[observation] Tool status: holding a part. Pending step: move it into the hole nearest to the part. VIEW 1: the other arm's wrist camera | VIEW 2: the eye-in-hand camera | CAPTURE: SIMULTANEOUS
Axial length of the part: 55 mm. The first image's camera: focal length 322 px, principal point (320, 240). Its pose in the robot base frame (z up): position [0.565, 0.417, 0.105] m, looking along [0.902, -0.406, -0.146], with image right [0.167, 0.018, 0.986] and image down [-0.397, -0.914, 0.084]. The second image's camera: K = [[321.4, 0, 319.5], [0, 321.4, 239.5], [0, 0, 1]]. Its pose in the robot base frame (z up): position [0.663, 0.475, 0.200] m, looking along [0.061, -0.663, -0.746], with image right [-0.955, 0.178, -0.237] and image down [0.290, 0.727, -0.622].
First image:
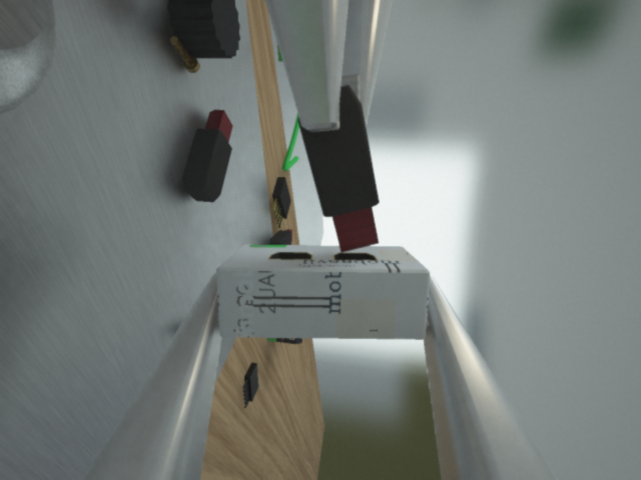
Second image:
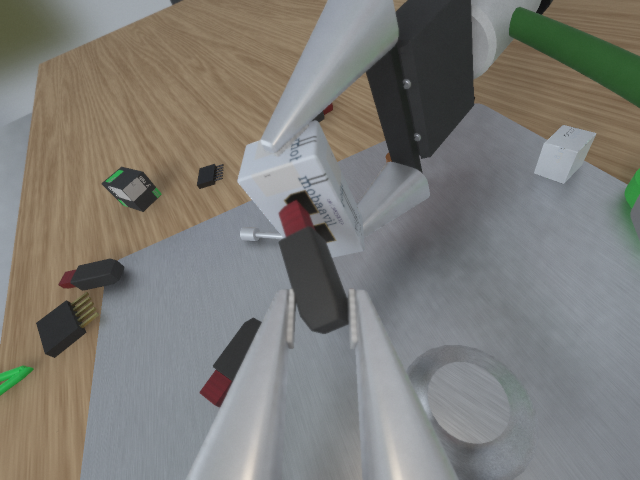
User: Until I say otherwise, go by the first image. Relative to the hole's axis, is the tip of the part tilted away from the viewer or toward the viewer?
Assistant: Away

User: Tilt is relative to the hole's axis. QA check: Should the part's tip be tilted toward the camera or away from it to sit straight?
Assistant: The tip should be tilted 16.3° toward the camera.

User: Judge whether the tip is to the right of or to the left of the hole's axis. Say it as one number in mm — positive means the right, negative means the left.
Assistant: 1.3

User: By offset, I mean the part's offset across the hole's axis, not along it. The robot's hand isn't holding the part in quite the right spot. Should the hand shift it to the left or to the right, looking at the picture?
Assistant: It should shift it to the left.

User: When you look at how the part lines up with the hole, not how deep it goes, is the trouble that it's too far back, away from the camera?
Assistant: Yes

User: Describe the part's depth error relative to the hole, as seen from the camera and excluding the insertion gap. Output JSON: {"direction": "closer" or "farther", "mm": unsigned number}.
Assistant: {"direction": "farther", "mm": 2.9}

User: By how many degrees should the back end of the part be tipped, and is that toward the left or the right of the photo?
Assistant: 13.0°, toward the right.

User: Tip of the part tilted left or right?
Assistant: Right
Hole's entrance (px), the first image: (354, 256)
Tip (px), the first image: (358, 242)
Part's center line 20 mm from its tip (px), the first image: (347, 194)
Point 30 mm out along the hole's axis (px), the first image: (356, 176)
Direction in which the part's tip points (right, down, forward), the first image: [0.25, 0.87, 0.42]
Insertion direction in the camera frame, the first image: [-0.01, 0.98, 0.20]
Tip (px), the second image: (293, 212)
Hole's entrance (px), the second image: (300, 204)
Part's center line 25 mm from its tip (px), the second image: (309, 259)
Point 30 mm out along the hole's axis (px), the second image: (296, 258)
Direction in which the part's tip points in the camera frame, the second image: [-0.31, -0.84, 0.45]
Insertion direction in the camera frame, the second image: [0.02, -0.80, 0.60]
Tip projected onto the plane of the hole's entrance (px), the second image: (293, 204)
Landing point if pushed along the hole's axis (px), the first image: (357, 254)

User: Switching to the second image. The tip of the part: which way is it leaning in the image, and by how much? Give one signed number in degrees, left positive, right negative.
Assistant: 19.8°

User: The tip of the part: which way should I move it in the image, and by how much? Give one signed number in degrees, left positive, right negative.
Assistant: -19.8°
